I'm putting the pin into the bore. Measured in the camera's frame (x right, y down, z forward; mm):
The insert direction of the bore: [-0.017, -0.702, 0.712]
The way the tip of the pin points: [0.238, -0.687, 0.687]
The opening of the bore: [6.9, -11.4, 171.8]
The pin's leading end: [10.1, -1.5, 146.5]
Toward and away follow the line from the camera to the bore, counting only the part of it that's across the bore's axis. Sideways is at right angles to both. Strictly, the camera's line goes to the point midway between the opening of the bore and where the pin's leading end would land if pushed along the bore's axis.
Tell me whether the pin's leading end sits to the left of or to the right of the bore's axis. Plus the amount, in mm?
3.8 mm right
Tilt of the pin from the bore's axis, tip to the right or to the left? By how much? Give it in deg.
15° right
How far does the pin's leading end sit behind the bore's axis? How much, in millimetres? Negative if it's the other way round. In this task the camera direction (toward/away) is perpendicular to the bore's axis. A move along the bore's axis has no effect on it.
-10.4
